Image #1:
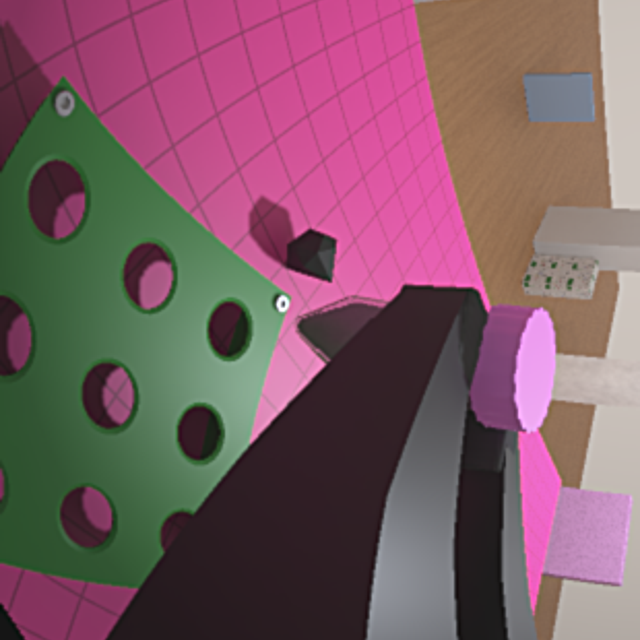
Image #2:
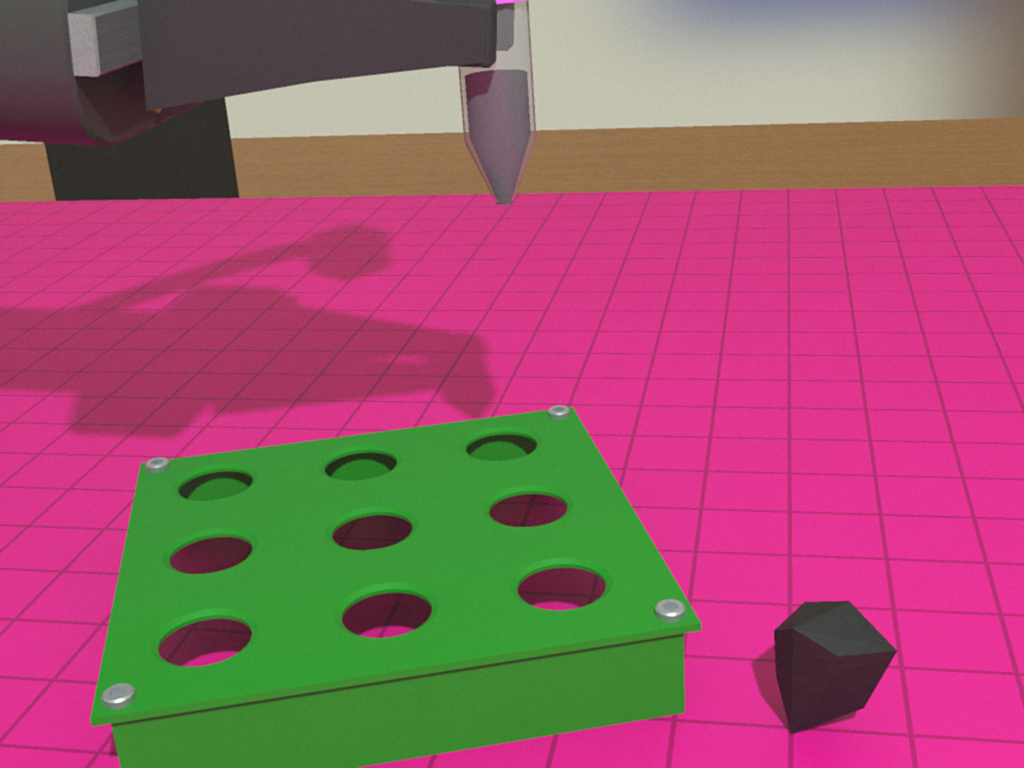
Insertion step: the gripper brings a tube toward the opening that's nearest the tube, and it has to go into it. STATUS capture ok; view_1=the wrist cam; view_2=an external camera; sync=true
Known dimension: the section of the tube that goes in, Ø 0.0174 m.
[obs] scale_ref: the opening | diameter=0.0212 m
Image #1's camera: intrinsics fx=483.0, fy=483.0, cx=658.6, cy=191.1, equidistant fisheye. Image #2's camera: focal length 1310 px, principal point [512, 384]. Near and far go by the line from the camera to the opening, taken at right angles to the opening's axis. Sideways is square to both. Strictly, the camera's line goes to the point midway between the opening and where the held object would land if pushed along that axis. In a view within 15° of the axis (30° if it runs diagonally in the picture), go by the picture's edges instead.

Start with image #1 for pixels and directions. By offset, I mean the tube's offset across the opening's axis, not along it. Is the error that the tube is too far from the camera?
No
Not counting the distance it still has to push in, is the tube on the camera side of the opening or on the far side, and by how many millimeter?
On the camera side, 2 mm.
